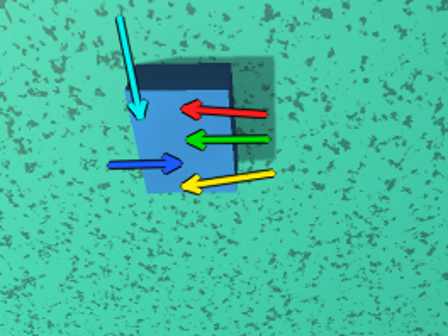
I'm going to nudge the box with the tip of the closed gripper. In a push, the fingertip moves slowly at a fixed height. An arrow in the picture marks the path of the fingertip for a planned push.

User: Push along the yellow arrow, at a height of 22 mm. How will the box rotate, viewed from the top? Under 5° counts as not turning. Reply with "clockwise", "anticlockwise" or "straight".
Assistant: clockwise
